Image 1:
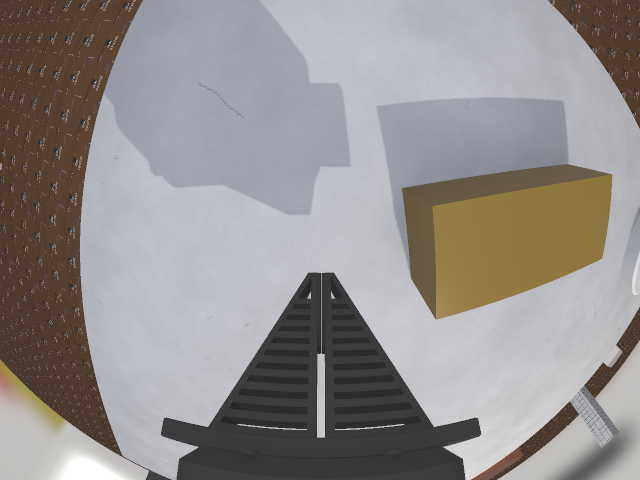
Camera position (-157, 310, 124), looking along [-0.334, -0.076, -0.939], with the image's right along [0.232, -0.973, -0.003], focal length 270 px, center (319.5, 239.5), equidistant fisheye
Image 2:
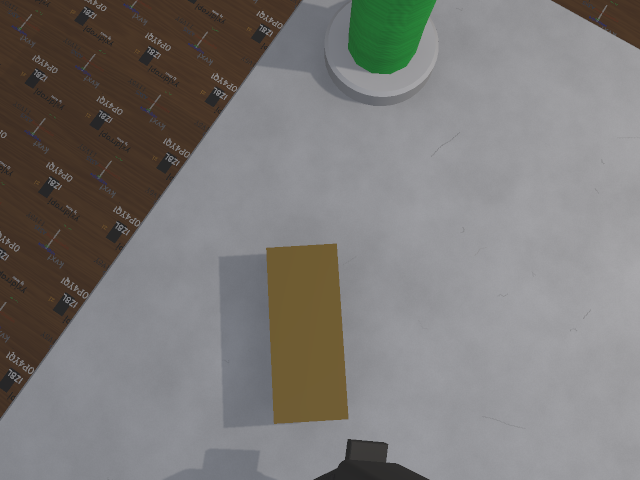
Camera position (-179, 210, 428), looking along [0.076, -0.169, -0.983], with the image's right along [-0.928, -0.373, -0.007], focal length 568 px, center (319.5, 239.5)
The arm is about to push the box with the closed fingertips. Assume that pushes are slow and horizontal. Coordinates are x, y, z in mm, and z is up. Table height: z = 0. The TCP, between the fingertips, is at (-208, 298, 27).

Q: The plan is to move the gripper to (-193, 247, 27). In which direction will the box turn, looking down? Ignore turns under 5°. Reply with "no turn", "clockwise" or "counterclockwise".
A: no turn

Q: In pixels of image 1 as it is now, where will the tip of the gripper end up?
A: (444, 269)
